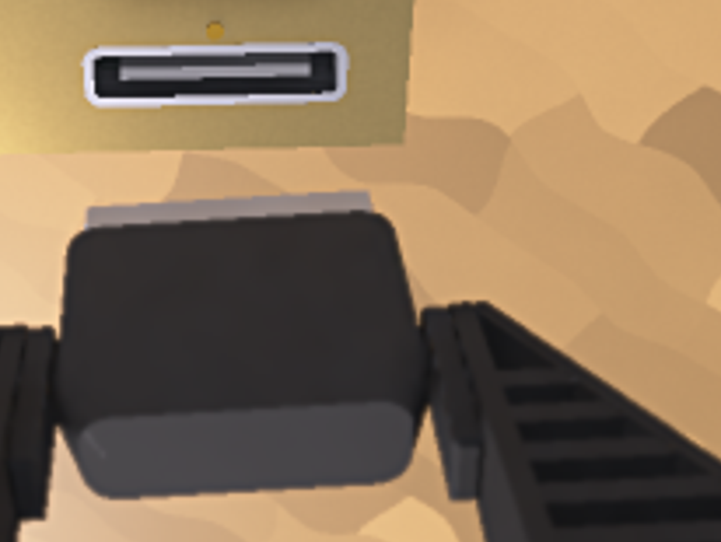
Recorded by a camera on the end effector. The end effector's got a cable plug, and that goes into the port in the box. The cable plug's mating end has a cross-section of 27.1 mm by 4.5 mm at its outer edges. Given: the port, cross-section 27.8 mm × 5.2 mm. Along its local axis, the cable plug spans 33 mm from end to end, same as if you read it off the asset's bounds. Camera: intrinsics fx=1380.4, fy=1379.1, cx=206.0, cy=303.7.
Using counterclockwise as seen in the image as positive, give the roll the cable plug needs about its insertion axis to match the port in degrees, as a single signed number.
-2
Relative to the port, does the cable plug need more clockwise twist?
Yes.
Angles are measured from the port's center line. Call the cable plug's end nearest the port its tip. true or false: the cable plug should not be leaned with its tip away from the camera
false
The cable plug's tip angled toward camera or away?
toward
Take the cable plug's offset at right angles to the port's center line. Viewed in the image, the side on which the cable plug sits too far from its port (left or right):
Right
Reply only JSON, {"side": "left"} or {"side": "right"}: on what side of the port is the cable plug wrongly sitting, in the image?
{"side": "right"}
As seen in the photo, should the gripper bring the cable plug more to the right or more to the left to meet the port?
It should bring it more to the left.
